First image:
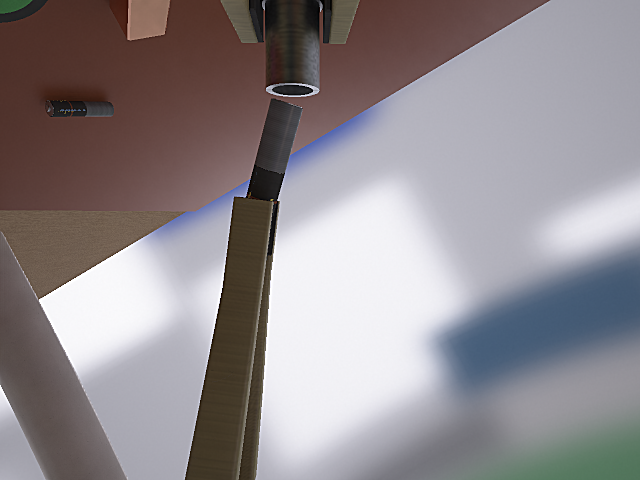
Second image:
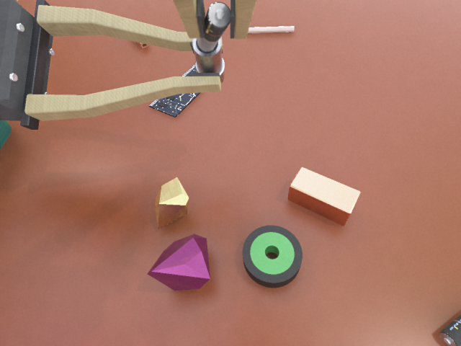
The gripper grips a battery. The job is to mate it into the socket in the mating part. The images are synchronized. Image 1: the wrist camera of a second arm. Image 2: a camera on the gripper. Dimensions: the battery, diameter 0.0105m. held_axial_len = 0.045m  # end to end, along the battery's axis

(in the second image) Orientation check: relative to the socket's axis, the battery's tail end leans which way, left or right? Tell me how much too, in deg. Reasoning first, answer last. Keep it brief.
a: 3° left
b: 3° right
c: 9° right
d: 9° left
Tip at [206, 42]
30 mm back along its center line: [214, 25]
If it were straight, that would be at [202, 5]
The difference has a component of 10.1 px right
At about 2.14 px/mm, that's 10.1 / 2.14 = 4.7 mm
Its tail end leans asin(4.7 / 30) = 9° that way, so its tip points left
So: c
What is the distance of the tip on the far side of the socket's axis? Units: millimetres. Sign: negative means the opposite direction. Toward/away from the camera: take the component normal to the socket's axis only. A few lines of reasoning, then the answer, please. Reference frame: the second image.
The second image: tip at [206, 42], socket at [207, 43]
The first image: tip at [287, 102], socket at [292, 90]
Let g be the gap along the axis, d the offset away from the second image's camera, and s the offset to the right in the second image
s ≈ -0.3 mm
In the second image it looks 0.5 mm out along the axis: 0.52 g + 0.85 d = 0.5
In the first image it looks 3.6 mm out along the axis: 0.97 g - 0.05 d + 0.24 s = 3.6
Solving: g = 3.7 mm, d = -1.7 mm
So: -1.7
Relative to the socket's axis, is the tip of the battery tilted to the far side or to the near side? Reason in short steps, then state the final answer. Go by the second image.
Tip at [206, 42]
30 mm back along its center line: [214, 25]
If it were straight, that would be at [202, 5]
The difference has a component of 18.6 px to the near side
At about 1.98 px/mm, that's 18.6 / 1.98 = 9.4 mm
Its tail end leans asin(9.4 / 30) = 18° that way, so its tip points to the far side
So: Far side
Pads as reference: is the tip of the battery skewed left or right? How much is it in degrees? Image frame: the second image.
Left, 12°
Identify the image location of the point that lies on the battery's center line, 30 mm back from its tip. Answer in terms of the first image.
[263, 192]
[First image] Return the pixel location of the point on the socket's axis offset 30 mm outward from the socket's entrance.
[292, 186]
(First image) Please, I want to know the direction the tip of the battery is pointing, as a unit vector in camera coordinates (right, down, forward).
[0.29, -0.91, -0.30]
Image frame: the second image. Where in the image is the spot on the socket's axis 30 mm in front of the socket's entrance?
[202, 7]
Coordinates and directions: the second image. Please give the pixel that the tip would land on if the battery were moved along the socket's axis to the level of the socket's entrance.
[206, 45]
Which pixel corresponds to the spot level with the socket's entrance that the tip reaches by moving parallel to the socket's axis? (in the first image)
[287, 90]
